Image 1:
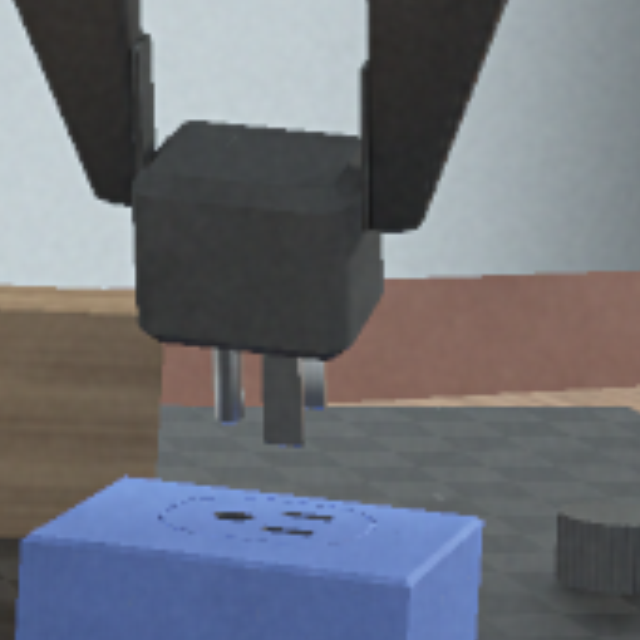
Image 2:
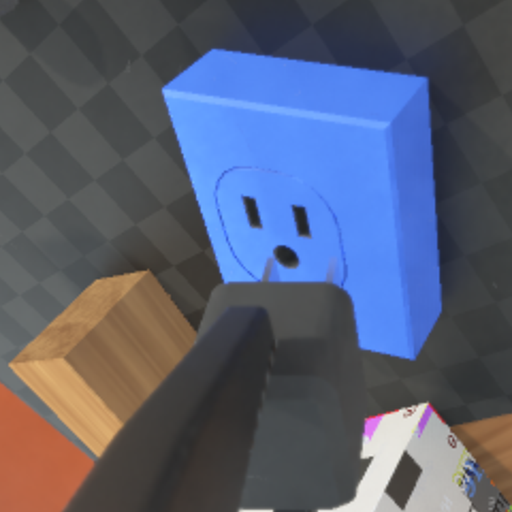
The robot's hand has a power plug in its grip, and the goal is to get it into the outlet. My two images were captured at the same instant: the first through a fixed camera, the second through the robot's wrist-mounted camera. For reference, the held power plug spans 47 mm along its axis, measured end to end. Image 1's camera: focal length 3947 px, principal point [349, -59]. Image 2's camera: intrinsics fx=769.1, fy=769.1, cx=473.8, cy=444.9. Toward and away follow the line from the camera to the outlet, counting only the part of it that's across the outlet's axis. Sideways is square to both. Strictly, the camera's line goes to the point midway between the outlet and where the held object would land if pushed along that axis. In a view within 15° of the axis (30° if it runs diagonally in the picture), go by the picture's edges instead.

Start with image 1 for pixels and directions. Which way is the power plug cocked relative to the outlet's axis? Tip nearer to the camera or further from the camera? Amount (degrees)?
Further, 18 deg
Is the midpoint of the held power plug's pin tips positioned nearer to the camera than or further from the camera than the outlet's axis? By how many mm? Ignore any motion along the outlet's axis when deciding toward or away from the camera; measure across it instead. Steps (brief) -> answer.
Image 1: tip at [264, 422], outlet at [267, 520]
Image 2: tip at [309, 288], outlet at [281, 236]
Let g be the gap along the axis, d the offset away from image 1's camera, and s the offset to the right in image 1
s ≈ -1.4 mm
In image 1 it looks 15.3 mm out along the axis: 0.98 g + 0.21 d = 15.3
In image 2 it looks 11.0 mm across the axis (right is positive): -0.55 d - 0.83 s = 11.0
Solving: g = 19.4 mm, d = -17.9 mm
So: Nearer, 17.9 mm
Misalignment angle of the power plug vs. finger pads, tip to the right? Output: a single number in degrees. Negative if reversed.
0
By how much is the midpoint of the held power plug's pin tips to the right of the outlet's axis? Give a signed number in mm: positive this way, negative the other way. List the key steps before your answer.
Tip at [264, 422], outlet at [267, 520]
Gap along the axis ≈ 19.5 mm
Pushed straight in, it lands at [257, 543]
Its miss has a component of 8.7 px to the left
Scale that way ≈ 6.19 px/mm
Offset = 8.7 / 6.19 = 1.4 mm
So: -1.4
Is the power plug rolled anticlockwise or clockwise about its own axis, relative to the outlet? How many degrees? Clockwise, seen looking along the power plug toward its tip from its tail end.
Clockwise, 1 deg
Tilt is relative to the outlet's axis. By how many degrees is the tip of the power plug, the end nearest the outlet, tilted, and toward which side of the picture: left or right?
5° to the right
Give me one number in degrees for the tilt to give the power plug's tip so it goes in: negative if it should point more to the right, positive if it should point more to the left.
+5°
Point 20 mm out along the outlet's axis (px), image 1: [275, 399]
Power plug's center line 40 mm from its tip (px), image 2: [278, 429]
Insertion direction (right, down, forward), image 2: [0.31, -0.72, 0.61]
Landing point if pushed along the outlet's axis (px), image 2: [347, 237]
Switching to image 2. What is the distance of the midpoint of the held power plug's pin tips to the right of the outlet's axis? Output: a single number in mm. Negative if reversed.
11.5
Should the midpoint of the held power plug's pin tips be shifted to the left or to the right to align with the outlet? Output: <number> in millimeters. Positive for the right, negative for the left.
-11.5
